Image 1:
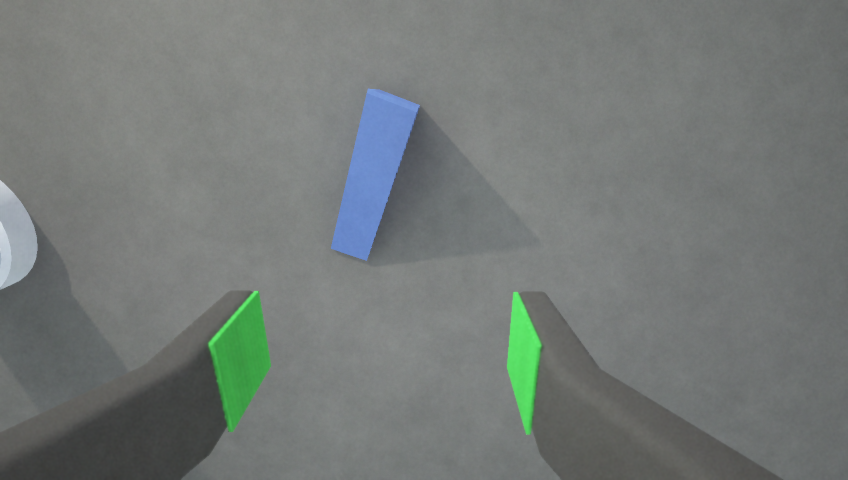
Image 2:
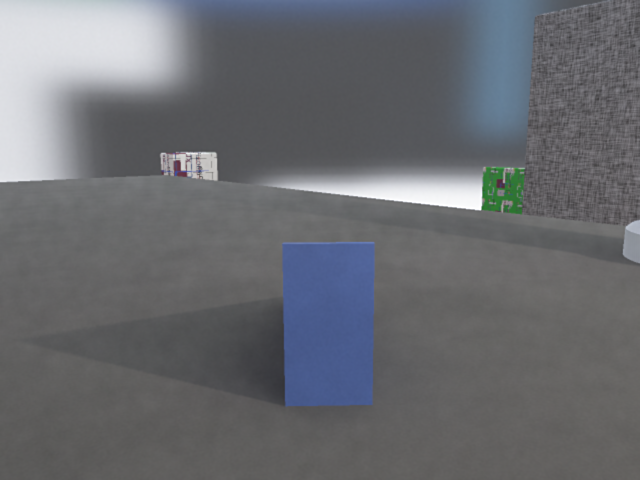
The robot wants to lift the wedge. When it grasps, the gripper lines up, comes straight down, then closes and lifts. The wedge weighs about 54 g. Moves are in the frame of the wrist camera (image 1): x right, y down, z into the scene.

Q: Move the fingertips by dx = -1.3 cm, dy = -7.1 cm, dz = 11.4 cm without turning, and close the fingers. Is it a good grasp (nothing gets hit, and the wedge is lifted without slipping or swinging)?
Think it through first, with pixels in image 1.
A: Open fingertips: (326, 148) and (438, 148)
Their height above the table: 2.1 cm
Way in: clear.
The fingers overlap it by 2.0 cm from their tips.
Width at the pads: 3.2 cm
Once gripped, the pads press on it head-on.
Weight: about 54 g
Center of mass: (377, 161), 1.0 cm horizontally from the middle of where it's gripped
The pads can hold that.
Answer: Yes

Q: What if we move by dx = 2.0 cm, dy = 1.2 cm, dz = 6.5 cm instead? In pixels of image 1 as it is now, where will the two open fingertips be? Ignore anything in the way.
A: (378, 321) and (524, 322)

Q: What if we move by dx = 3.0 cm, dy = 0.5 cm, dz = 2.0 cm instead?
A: (392, 330) and (595, 331)

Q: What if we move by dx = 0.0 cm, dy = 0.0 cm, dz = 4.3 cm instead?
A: (314, 302) and (483, 302)

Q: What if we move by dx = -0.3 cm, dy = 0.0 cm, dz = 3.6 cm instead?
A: (299, 305) and (477, 306)

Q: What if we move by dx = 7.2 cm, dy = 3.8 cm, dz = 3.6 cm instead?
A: (521, 415) and (699, 417)

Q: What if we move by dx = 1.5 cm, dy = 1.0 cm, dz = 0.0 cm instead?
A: (327, 369) and (572, 370)

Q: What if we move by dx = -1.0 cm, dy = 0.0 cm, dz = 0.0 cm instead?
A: (226, 329) and (470, 330)

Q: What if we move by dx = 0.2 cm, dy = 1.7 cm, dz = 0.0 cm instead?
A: (274, 398) and (518, 400)
